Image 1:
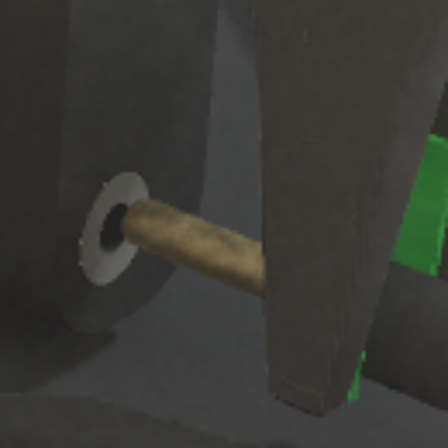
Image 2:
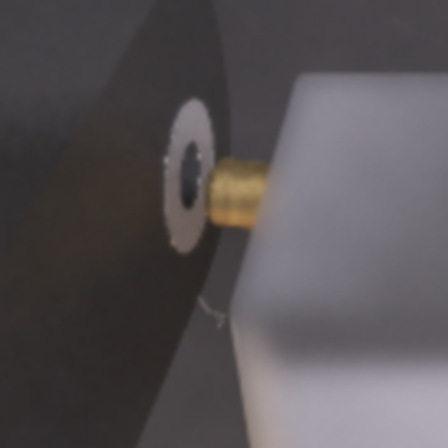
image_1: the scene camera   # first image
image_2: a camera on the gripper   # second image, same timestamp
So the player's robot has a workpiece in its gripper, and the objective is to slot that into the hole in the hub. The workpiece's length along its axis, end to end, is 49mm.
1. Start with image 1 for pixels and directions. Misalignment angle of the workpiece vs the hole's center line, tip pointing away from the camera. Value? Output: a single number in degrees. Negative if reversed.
5
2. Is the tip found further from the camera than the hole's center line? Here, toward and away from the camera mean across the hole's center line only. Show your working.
Image 1: tip at (133, 218), hole at (114, 228)
Image 2: tip at (209, 189), hole at (189, 175)
Let g be the gap along the axis, d the offset away from image 1's camera, and s the offset downward in image 1
s ≈ -1.2 mm
In image 1 it looks 1.1 mm out along the axis: 0.87 g + 0.49 d = 1.1
In image 2 it looks 0.8 mm across the axis (down is positive): -0.99 d - 0.15 s = 0.8
Solving: g = 1.6 mm, d = -0.6 mm
Answer: no
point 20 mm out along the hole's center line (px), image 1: (327, 303)
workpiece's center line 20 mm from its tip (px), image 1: (334, 300)
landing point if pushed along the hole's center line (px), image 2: (183, 188)
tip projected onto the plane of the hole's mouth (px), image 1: (116, 212)
